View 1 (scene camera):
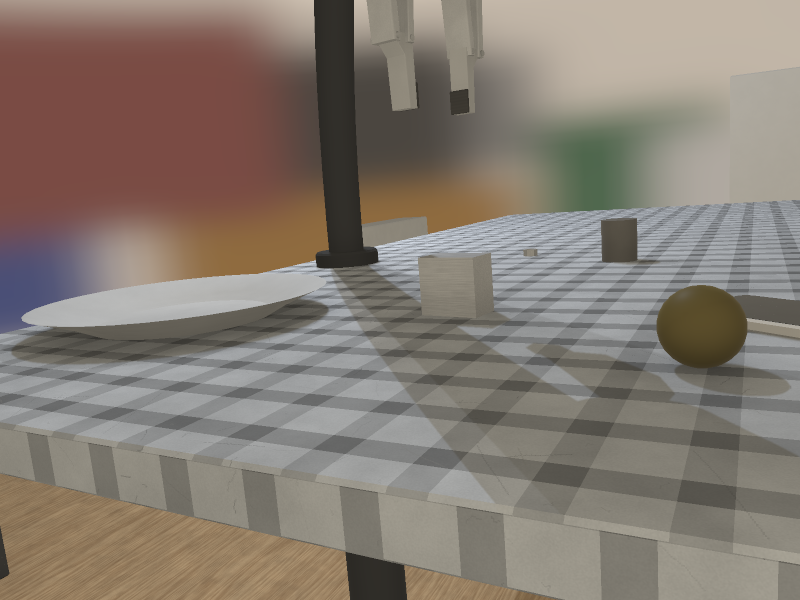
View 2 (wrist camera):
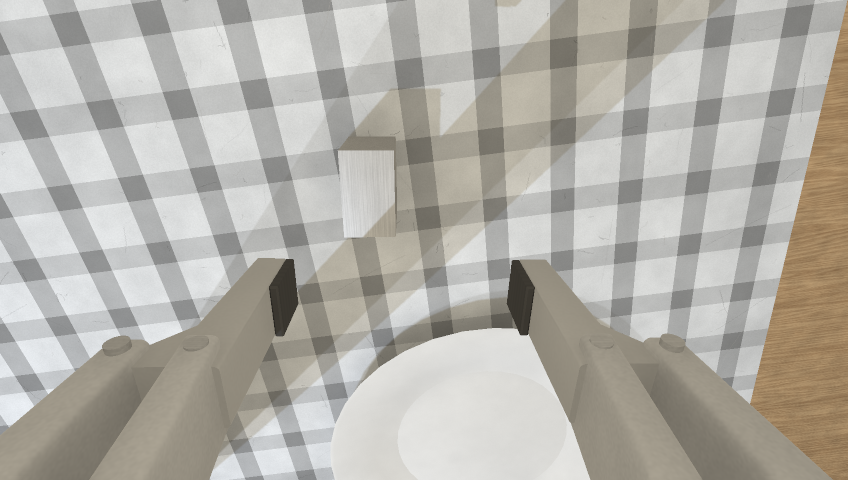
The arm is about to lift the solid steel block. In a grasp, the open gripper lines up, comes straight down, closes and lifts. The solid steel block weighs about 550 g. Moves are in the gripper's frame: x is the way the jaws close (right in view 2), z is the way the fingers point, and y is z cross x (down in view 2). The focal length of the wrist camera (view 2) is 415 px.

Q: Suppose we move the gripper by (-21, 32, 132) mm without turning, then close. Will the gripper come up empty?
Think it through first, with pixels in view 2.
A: Open fingertips: (317, 225) and (422, 226)
Their height above the table: 25 mm
Way in: clear.
The fingers overlap it by 22 mm from their tips.
Width at the pads: 29 mm
Once gripped, the pads press on it head-on.
Weight: about 550 g
Center of mass: (371, 184), 24 mm horizontally from the middle of where it's gripped
The pads can hold that.
Answer: No

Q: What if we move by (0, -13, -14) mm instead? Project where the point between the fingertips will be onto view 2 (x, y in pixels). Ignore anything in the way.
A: (404, 263)

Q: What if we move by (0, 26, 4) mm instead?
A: (403, 341)

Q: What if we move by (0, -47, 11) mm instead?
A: (405, 123)

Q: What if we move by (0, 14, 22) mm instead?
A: (403, 285)
